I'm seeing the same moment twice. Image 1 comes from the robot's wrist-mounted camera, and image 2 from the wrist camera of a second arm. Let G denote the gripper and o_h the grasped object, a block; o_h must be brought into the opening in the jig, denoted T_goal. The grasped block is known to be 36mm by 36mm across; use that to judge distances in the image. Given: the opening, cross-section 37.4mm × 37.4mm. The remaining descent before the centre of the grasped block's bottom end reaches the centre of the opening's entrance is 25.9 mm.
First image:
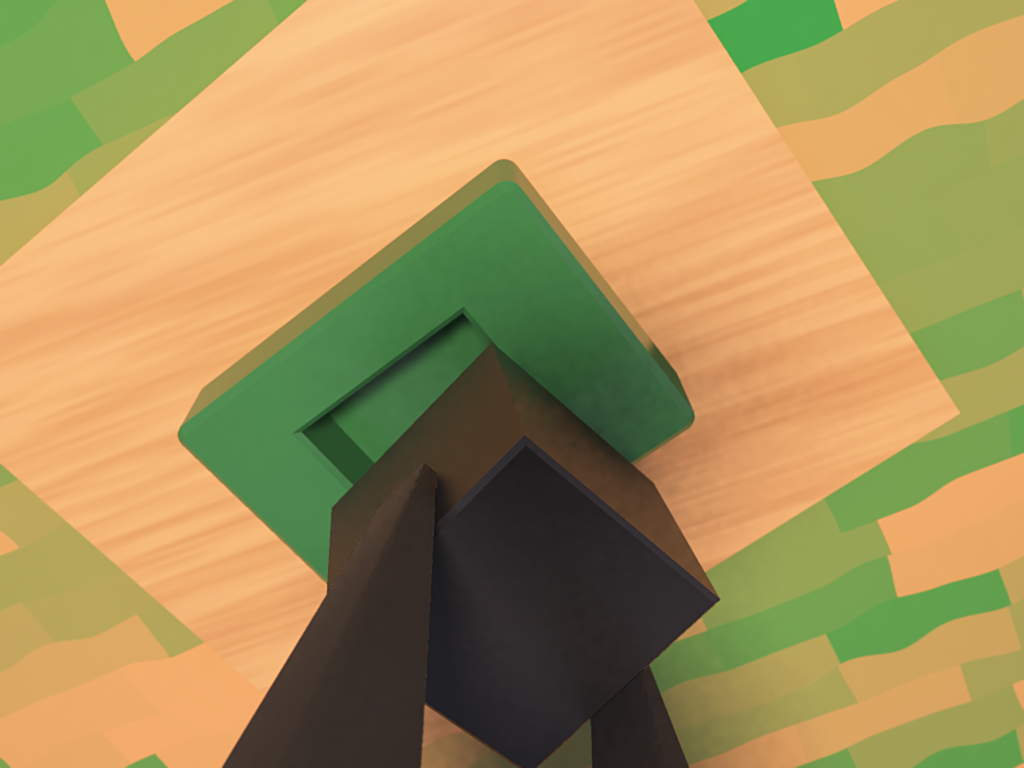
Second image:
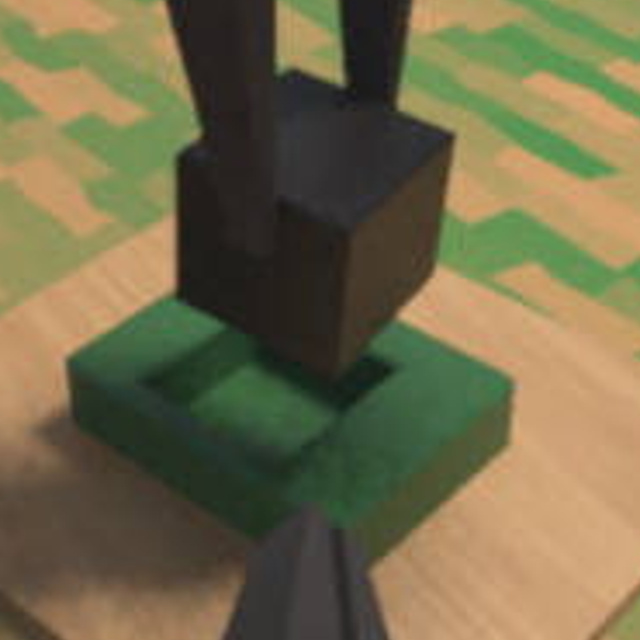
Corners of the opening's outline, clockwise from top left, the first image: (300, 434), (462, 314), (588, 463), (431, 569)
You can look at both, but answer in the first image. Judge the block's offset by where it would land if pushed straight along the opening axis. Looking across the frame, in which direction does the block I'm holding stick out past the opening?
To the right.
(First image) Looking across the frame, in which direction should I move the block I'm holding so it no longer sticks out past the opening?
To the left.
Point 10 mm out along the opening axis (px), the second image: (269, 334)
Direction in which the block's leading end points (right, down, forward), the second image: [-0.06, 0.76, 0.65]
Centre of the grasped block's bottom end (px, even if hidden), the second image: (306, 290)
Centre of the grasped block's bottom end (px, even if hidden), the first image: (495, 492)
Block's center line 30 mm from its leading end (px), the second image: (317, 163)
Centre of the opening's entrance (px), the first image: (446, 449)
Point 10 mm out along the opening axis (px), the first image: (445, 476)
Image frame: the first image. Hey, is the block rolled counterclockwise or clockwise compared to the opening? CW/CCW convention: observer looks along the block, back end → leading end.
Counterclockwise
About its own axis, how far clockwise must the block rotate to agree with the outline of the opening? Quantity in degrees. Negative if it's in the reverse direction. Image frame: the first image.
+8
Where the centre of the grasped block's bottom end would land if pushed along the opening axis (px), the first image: (492, 418)
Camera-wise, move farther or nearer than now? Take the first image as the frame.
Farther
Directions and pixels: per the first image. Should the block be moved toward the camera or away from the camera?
away from the camera
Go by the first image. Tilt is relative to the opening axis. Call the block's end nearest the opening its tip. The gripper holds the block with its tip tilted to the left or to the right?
The tip is tilted to the left.
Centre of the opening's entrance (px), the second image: (270, 372)
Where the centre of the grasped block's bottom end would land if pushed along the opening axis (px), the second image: (307, 394)
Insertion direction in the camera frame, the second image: [0.01, 0.81, 0.58]
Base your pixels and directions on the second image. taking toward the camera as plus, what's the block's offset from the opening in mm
+7.2 mm
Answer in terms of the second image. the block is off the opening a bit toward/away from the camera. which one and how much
toward, 7.2 mm
